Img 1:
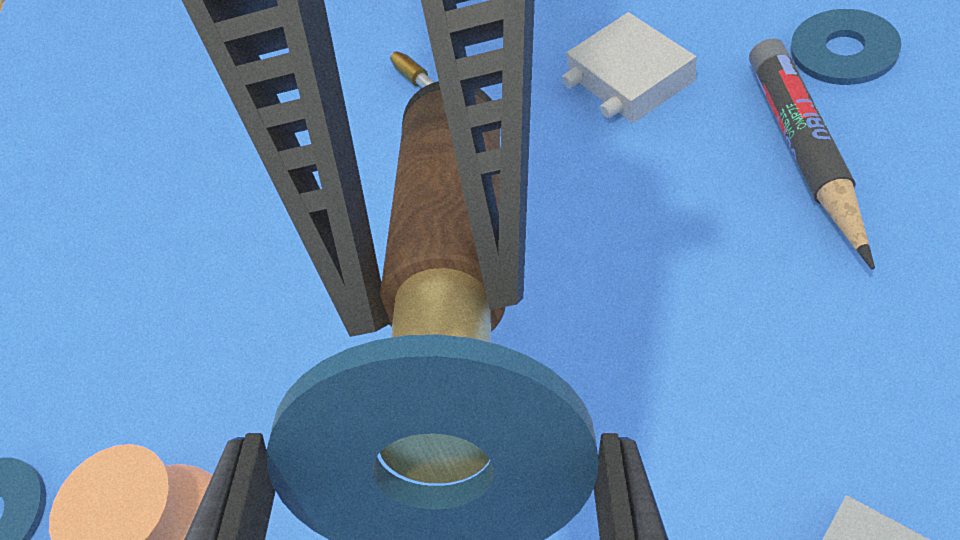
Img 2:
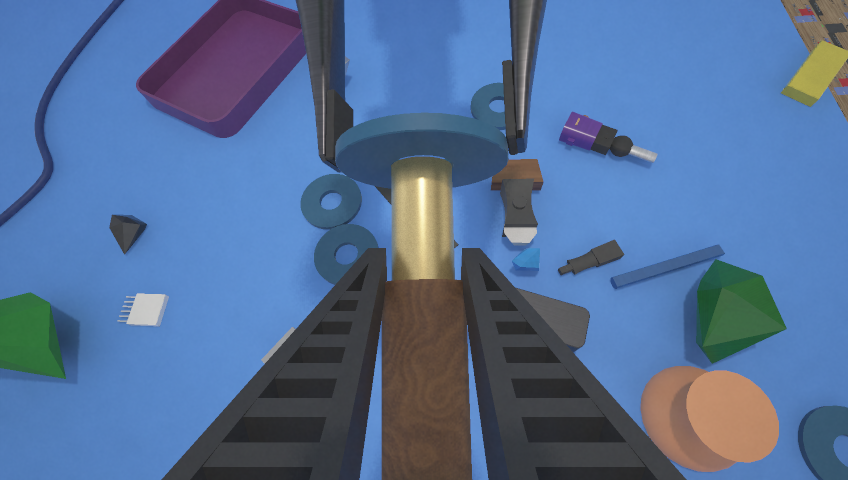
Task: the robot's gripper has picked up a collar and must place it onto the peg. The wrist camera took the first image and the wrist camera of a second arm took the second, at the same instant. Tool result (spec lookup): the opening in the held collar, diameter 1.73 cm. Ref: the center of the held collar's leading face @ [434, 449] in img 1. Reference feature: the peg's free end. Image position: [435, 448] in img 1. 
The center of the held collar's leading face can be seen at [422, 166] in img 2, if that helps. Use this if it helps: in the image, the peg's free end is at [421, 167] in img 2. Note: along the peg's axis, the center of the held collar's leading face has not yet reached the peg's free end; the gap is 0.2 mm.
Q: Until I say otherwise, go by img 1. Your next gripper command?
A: It's lined up and straight, so push it straight on.
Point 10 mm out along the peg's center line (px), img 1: [433, 506]
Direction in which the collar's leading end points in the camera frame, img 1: [0.00, -0.63, 0.77]
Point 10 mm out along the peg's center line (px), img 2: [420, 133]
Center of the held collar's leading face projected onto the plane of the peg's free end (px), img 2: [422, 167]
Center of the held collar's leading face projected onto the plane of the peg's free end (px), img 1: [434, 448]
